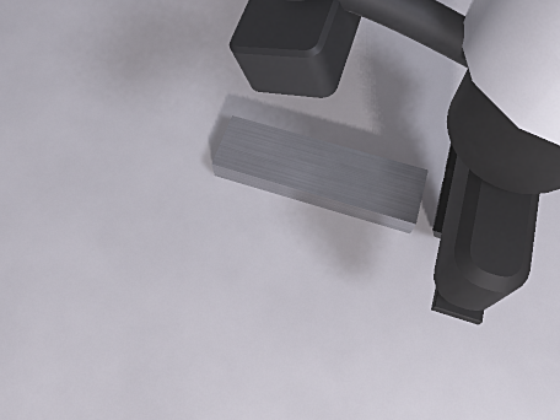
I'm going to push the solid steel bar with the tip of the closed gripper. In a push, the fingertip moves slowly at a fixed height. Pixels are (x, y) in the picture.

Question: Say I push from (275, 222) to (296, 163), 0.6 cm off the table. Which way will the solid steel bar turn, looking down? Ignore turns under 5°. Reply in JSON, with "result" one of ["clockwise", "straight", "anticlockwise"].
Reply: {"result": "clockwise"}
